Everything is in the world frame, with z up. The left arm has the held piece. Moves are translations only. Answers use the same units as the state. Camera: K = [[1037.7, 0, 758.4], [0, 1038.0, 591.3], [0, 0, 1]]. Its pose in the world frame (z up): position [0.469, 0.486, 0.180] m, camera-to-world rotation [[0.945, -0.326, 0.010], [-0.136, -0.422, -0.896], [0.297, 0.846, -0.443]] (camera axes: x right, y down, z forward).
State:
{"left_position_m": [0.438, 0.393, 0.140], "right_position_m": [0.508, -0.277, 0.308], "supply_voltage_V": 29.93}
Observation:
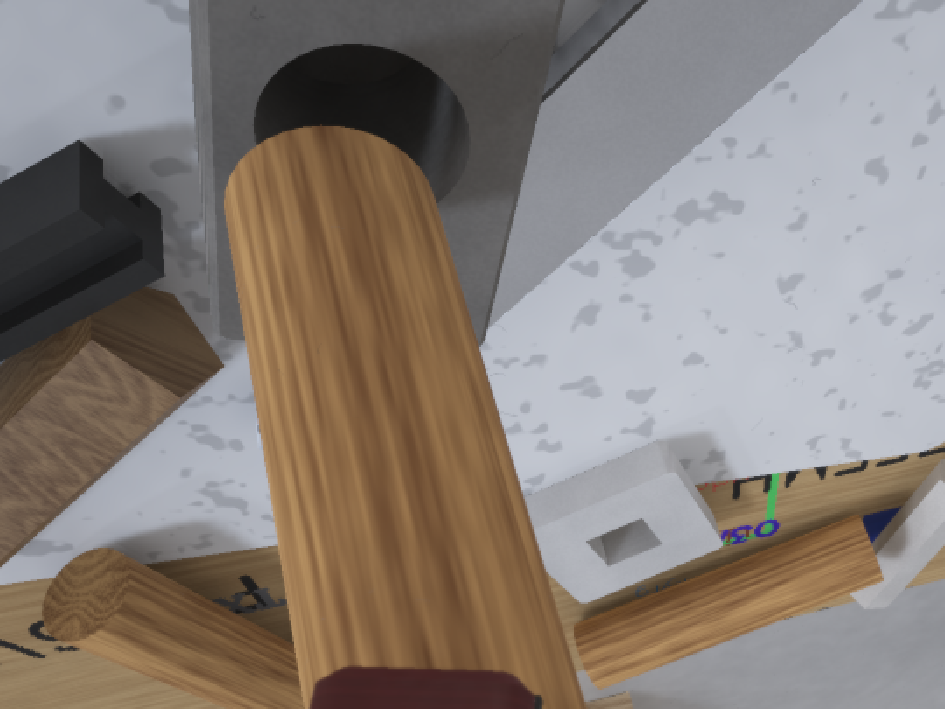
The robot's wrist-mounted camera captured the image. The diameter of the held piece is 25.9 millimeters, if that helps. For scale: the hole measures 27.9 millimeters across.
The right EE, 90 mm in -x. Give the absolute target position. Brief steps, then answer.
Now at [0.508, -0.277, 0.308]
Move by [-0.090, 0.000, 0.000]
x: 0.508 - 0.090 = 0.418
y: -0.277 + 0.000 = -0.277
z: 0.308 + 0.000 = 0.308
So: [0.418, -0.277, 0.308]
